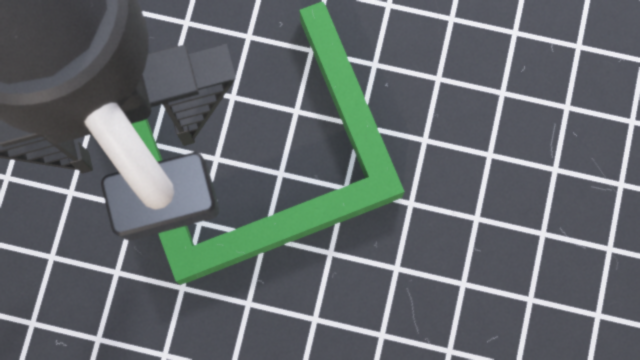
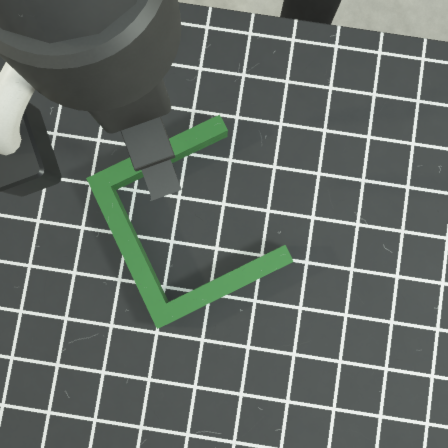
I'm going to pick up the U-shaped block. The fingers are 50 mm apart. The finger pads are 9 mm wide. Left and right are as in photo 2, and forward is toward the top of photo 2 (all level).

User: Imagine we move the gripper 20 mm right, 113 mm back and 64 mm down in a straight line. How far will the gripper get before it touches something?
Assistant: About 101 mm
